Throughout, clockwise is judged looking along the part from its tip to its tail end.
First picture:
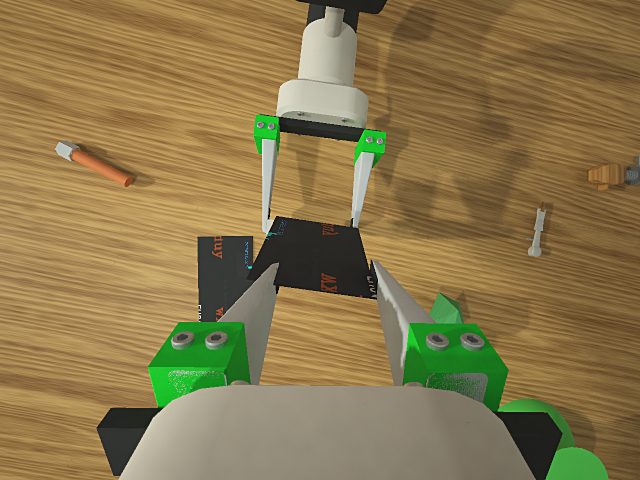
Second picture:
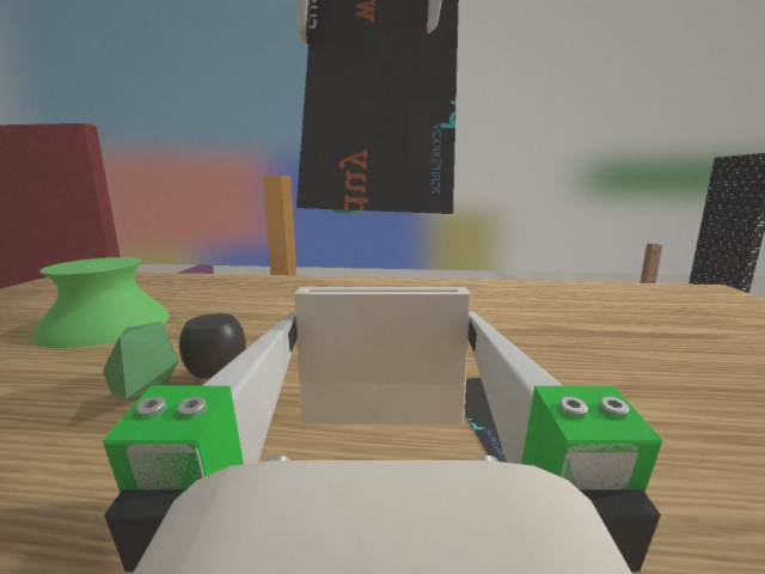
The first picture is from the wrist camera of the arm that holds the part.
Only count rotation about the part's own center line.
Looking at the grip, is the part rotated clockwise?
no
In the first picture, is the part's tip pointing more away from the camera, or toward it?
away
